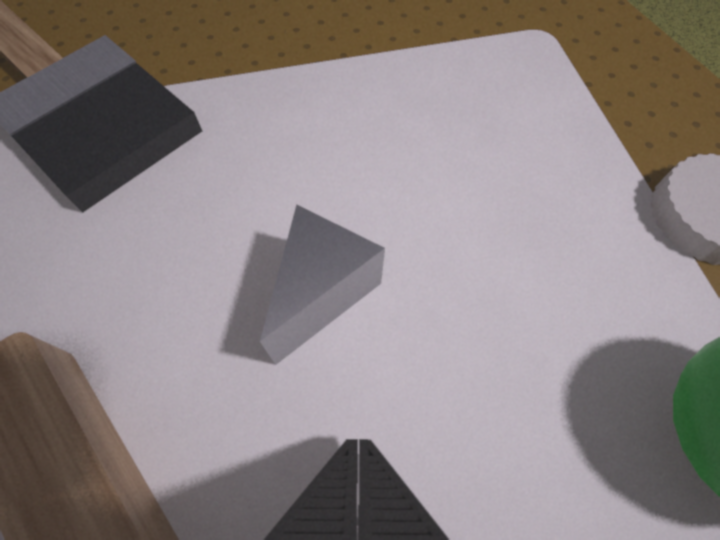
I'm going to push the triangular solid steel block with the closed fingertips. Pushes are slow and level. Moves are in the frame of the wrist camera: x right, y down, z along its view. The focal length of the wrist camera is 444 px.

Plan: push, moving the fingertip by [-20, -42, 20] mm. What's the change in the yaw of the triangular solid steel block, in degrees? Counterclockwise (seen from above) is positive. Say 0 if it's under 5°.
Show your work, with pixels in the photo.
The push goes from [358, 450] to [299, 304].
In the photo, it goes mostly up.
The center of mass is at [318, 279].
The push's line passes left of the center of mass.
Pushing up, left of the center of mass, turns it clockwise.
Answer: -24
